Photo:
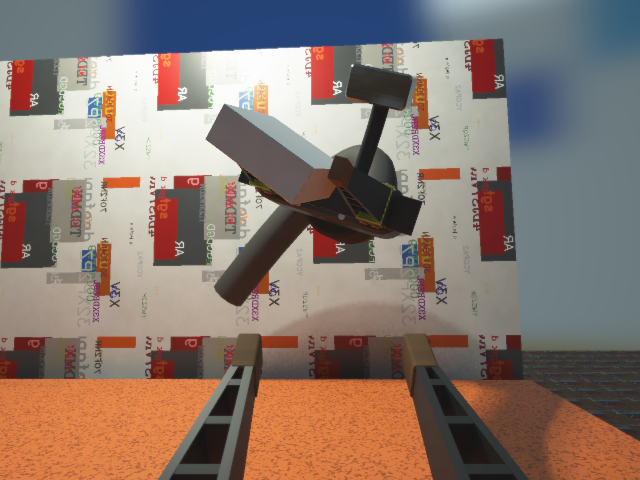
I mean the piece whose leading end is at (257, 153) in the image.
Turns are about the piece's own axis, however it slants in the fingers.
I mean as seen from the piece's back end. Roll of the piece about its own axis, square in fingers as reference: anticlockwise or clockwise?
anticlockwise
